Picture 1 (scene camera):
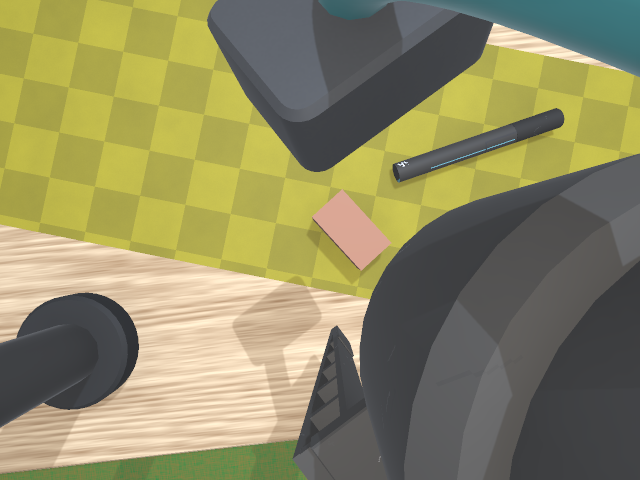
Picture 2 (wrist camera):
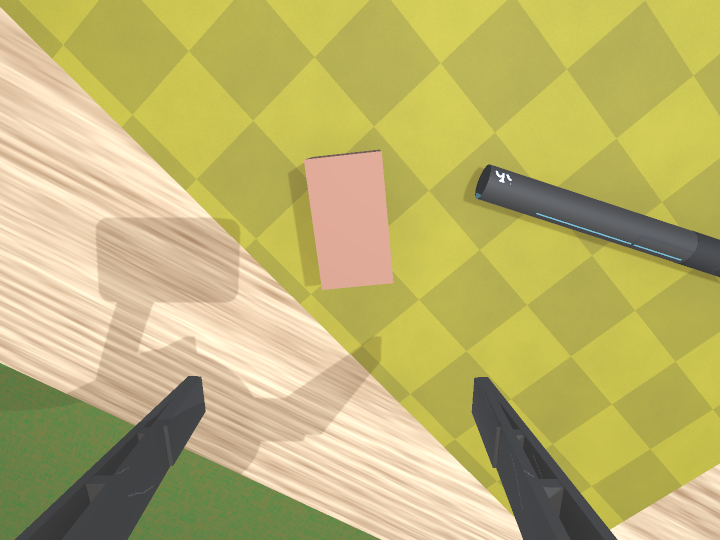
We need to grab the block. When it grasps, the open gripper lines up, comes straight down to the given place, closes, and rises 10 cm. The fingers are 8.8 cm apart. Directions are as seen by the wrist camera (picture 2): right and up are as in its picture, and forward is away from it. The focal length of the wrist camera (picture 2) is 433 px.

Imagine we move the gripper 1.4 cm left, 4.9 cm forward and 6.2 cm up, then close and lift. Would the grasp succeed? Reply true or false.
true

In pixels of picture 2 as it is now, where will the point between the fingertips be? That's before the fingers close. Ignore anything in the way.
[311, 222]

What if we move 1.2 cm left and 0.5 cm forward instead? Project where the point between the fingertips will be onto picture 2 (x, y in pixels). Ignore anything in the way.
[302, 388]

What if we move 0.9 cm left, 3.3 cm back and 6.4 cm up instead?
[293, 177]

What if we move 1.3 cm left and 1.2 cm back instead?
[290, 406]

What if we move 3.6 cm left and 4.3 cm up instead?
[228, 263]

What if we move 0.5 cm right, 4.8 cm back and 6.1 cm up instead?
[348, 177]

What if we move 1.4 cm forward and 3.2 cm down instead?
[339, 472]

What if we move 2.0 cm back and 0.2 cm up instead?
[333, 407]
